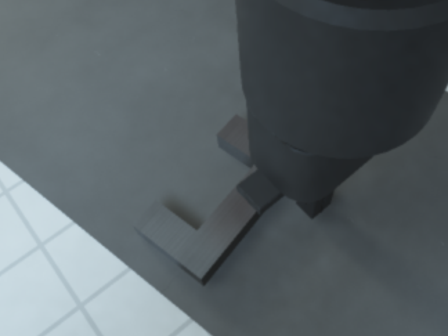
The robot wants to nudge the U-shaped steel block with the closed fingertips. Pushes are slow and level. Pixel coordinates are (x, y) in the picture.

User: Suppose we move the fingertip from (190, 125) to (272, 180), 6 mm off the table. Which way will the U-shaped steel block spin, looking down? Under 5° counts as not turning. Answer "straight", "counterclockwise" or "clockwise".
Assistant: clockwise
